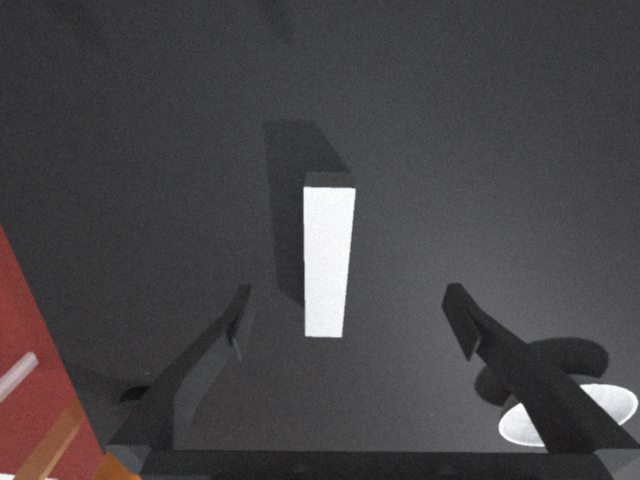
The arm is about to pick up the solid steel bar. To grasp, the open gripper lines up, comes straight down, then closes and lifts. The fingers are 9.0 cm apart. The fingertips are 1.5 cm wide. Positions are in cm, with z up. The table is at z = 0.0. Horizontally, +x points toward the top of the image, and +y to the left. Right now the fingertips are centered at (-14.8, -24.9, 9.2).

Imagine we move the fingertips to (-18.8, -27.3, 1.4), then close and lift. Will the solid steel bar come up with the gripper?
No
